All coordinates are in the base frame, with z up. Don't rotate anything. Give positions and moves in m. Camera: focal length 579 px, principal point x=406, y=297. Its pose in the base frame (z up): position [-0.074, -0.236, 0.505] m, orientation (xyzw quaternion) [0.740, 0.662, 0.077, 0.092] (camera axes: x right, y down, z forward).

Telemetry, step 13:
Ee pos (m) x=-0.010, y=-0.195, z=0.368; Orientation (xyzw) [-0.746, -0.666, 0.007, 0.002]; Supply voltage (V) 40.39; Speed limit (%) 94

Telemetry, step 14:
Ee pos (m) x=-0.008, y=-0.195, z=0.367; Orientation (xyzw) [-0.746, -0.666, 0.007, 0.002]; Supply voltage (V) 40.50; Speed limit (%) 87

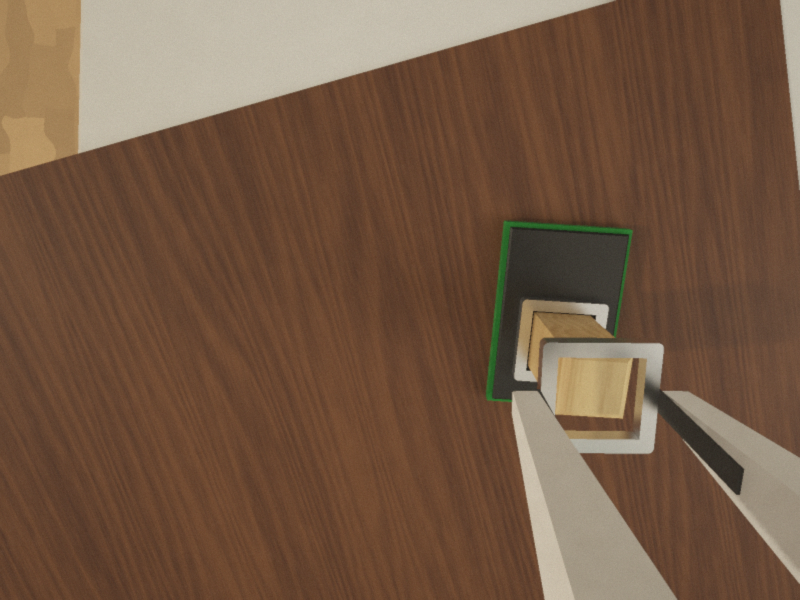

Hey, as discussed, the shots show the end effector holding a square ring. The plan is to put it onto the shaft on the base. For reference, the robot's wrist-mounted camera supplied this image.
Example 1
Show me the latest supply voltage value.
40.50 V
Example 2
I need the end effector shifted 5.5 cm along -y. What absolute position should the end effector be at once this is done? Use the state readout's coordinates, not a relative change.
x=-0.008, y=-0.250, z=0.367
